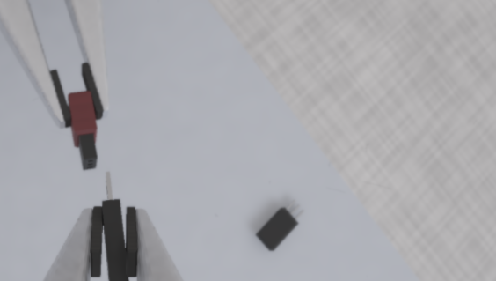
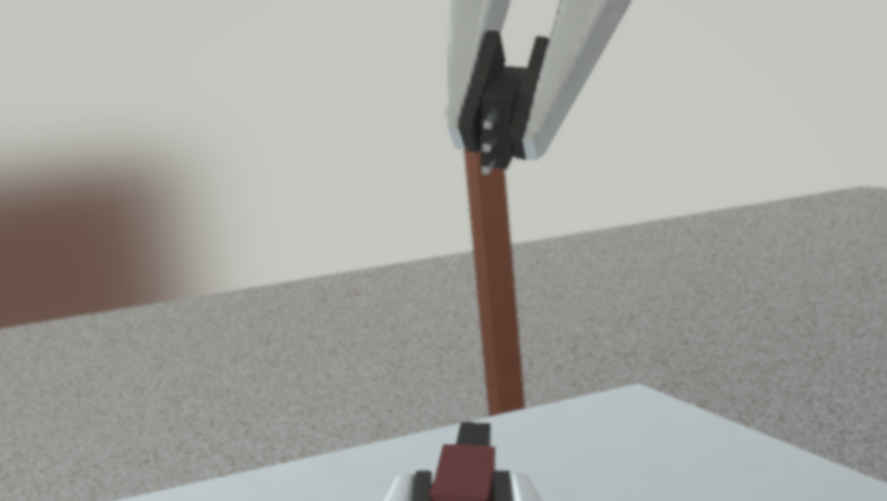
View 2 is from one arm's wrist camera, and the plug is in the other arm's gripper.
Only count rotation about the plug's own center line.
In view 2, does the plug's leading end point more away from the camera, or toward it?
toward

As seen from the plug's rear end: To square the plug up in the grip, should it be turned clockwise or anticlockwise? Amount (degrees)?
0.8° anticlockwise
